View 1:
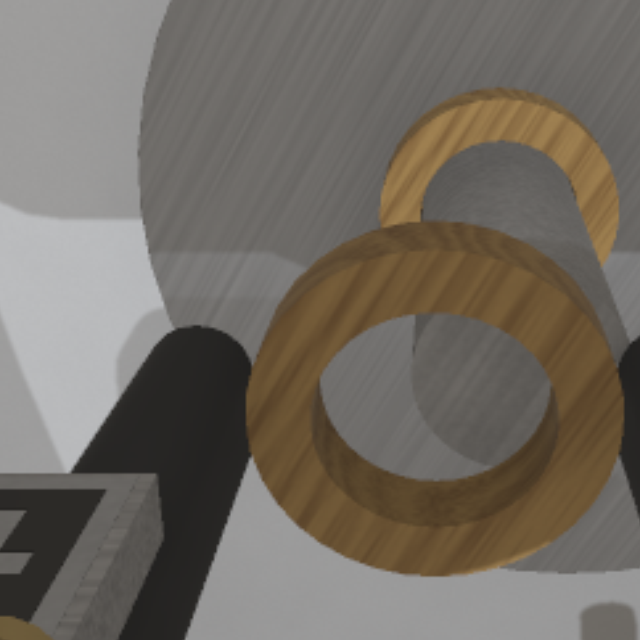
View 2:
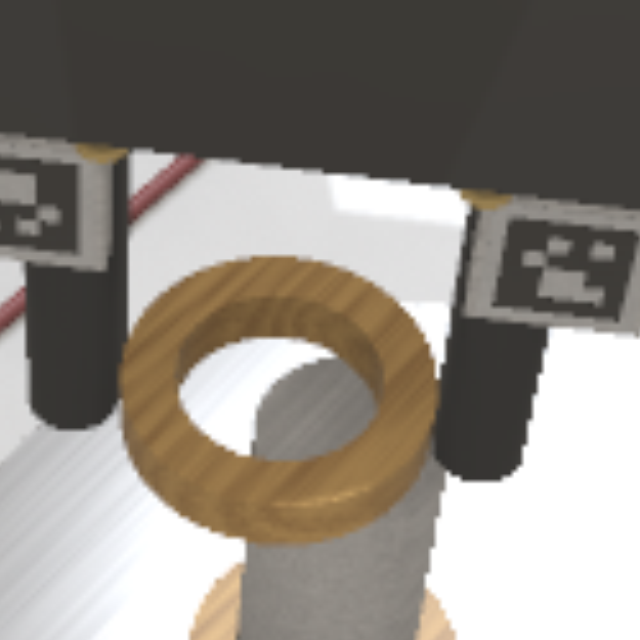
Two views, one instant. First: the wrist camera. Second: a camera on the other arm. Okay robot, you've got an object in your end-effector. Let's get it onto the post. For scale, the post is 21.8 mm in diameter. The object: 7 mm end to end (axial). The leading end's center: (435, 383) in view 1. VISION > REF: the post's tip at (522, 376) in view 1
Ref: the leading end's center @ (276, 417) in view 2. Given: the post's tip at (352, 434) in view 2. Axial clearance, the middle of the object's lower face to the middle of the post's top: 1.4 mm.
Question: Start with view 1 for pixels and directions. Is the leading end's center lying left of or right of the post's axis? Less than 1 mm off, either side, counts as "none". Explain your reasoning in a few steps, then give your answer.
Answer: Leading end at (435, 383), post at (522, 376)
Gap along the axis ≈ 1.4 mm
Pushed straight on, it lands at (435, 376)
Its miss has a component of 86.5 px left
Scale that way ≈ 10.22 px/mm
Offset = 86.5 / 10.22 = 8.5 mm
Answer: Left

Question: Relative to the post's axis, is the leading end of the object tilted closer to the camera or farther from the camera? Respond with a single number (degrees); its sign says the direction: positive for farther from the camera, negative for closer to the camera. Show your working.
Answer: If it were straight, the object would be seen about 30° from end-on
It's seen about 30° from end-on
Its back end leans 30 - 30 = 0°
Answer: 0
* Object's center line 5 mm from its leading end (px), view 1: (435, 411)
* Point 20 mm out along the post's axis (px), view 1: (541, 502)
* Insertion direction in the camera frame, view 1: [0.00, -0.37, 0.93]
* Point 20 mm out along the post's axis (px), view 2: (368, 317)
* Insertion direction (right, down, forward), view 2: [-0.03, 0.65, 0.76]
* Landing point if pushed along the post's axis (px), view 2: (275, 425)
